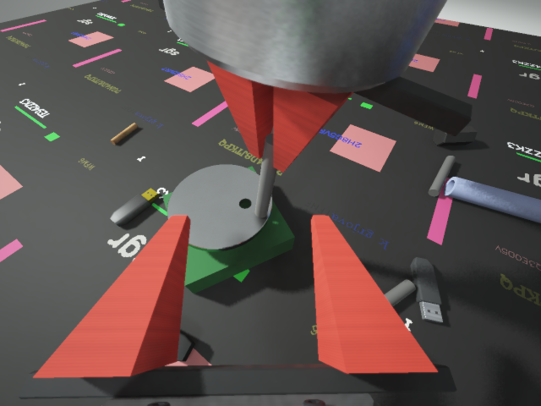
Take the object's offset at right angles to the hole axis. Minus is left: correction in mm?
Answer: -11.4 mm
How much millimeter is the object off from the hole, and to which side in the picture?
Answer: 11.4 mm to the right
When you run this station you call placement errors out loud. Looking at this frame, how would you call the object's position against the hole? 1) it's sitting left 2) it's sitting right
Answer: 2
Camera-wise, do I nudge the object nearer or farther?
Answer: farther
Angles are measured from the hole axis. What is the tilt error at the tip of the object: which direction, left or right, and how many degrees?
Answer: Left, 7°
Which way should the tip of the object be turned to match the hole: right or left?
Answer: Right
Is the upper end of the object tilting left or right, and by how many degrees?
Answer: Right, 7 degrees
